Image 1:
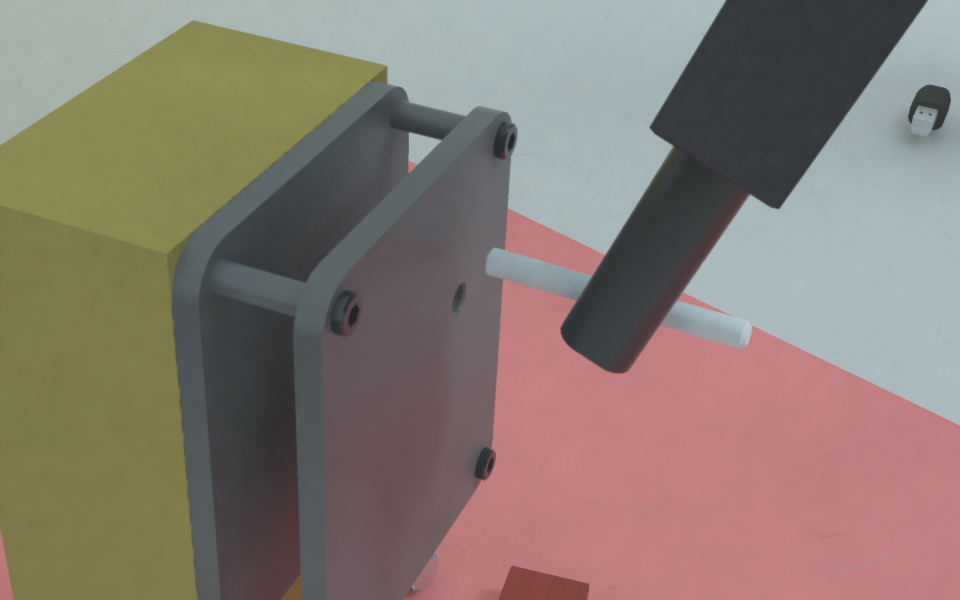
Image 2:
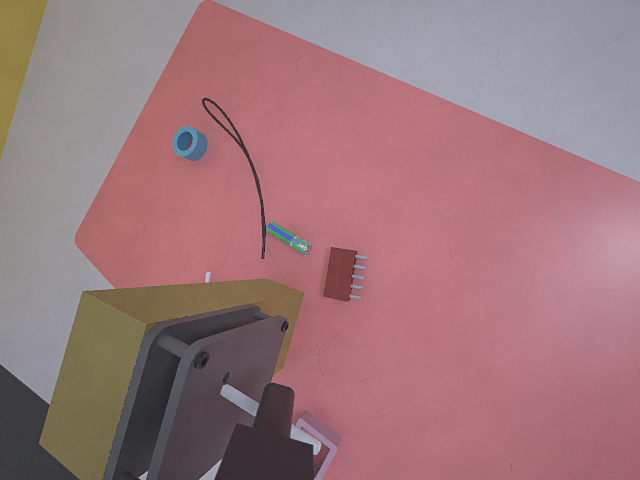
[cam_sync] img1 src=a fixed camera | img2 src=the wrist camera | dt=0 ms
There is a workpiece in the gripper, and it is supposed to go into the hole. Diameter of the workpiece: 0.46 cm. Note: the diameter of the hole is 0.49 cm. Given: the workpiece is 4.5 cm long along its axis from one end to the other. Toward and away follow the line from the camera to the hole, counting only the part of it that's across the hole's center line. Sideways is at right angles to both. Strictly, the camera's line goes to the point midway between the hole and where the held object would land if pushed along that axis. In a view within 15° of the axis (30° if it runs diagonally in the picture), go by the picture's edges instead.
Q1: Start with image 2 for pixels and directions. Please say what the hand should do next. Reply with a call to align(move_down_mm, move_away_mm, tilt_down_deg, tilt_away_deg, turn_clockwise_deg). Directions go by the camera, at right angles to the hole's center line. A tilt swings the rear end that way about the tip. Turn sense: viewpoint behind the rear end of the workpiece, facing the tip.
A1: align(-4.4, 7.7, -3, -1, 0)
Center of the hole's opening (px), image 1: (459, 298)
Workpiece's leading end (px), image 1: (487, 260)
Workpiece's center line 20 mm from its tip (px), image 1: (600, 292)
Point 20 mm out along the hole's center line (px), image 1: (570, 329)
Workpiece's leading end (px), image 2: (222, 388)
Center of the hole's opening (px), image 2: (227, 377)
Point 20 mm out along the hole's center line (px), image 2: (265, 397)
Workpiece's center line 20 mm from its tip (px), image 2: (262, 413)
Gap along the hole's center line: 4.6 mm
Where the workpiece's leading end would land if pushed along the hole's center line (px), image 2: (214, 383)
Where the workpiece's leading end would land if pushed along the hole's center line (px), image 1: (462, 253)
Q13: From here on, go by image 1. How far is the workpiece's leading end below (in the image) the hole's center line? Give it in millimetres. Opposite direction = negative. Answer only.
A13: -7.4
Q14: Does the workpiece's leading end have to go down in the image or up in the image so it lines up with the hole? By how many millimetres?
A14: 7.4 mm down
